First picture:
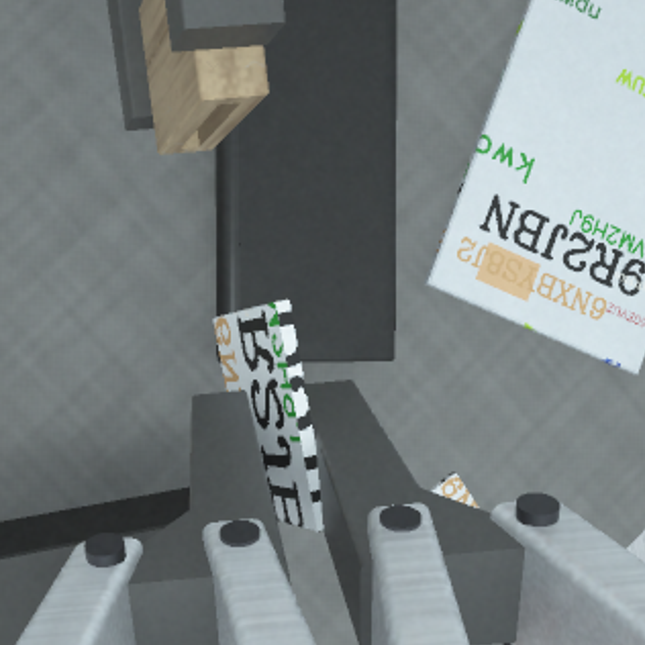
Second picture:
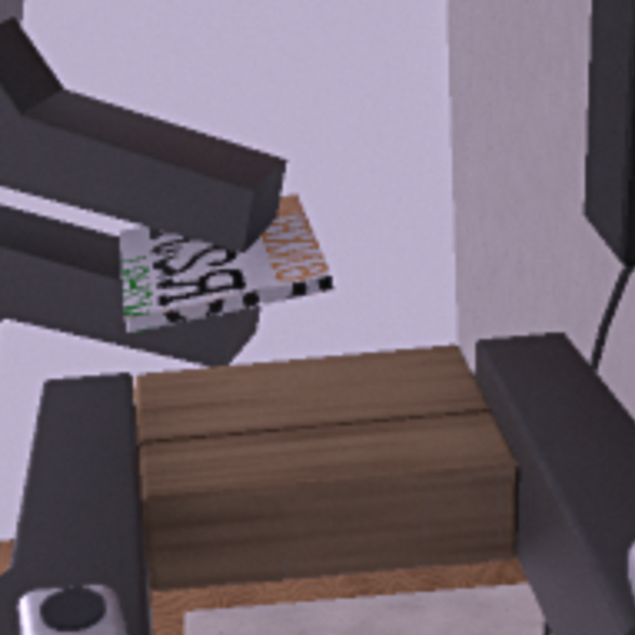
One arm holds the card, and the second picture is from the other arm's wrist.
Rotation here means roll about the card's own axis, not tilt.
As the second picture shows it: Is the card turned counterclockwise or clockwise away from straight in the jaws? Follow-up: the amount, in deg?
counterclockwise, 19°
